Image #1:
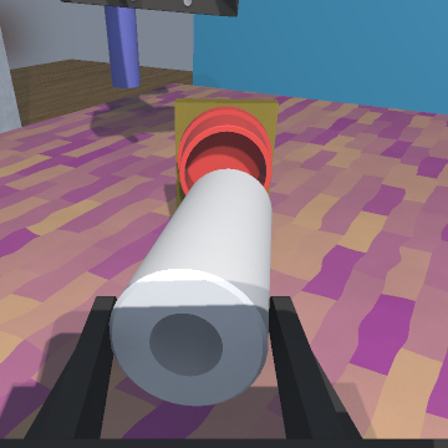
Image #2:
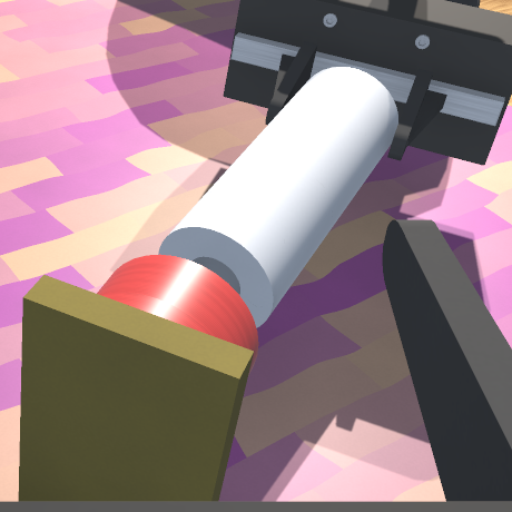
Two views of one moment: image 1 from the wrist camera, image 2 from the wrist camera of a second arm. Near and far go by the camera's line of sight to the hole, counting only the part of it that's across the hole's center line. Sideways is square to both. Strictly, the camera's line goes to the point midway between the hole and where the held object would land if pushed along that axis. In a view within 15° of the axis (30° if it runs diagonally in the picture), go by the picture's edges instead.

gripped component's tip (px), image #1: [227, 214]
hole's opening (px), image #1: [225, 174]
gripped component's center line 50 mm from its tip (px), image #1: [212, 262]
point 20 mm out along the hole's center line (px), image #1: [226, 191]
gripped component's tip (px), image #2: [213, 281]
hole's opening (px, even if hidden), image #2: [178, 325]
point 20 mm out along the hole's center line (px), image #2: [207, 281]
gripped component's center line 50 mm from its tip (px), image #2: [290, 186]
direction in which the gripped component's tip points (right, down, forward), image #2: [-0.53, 0.57, -0.62]
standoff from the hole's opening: 28.9 mm
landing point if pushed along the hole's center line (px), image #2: [173, 343]
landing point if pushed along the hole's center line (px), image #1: [225, 187]
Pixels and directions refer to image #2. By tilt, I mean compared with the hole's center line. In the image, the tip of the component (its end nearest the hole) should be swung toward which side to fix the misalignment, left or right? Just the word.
right
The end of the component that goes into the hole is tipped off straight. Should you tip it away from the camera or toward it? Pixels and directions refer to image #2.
toward
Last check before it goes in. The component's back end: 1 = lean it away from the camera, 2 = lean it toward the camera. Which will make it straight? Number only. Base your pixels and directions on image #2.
1
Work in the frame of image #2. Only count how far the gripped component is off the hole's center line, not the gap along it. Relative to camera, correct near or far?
Near
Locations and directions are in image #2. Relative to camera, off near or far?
Far
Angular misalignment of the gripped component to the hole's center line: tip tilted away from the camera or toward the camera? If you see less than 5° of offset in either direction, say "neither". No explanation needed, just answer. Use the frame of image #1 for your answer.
away
